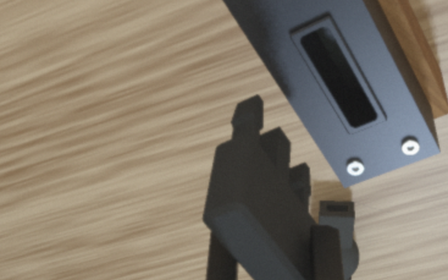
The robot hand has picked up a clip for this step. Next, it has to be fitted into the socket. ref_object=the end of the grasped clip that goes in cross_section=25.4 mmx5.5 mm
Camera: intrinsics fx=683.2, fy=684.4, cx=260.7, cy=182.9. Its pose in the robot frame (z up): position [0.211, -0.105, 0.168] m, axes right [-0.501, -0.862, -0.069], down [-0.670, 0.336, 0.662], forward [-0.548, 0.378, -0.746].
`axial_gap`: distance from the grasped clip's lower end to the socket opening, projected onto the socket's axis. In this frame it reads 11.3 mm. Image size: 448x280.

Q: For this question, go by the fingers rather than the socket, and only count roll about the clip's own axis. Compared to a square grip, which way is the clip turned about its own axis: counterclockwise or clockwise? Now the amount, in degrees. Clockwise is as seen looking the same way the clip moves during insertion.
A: 31° counterclockwise
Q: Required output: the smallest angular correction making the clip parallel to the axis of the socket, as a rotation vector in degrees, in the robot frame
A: [0, 0, 0]
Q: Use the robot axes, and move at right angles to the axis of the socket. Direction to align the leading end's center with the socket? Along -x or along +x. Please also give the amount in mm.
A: 0.1 mm -x
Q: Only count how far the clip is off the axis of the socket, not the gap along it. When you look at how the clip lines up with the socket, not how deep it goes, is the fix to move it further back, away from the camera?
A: No
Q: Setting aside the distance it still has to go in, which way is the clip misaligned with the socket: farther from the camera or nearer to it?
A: Farther
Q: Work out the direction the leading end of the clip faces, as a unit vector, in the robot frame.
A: [0.00, 0.00, -1.00]
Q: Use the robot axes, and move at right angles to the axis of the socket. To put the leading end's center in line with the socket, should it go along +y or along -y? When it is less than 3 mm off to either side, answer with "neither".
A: -y
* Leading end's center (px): [274, 137]
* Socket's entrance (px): [340, 80]
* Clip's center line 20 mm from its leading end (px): [269, 201]
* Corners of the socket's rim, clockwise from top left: [297, 38], [327, 24], [380, 118], [352, 130]
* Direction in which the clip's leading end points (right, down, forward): [0.07, -0.66, 0.75]
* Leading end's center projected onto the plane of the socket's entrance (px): [277, 107]
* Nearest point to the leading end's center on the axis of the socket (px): [341, 110]
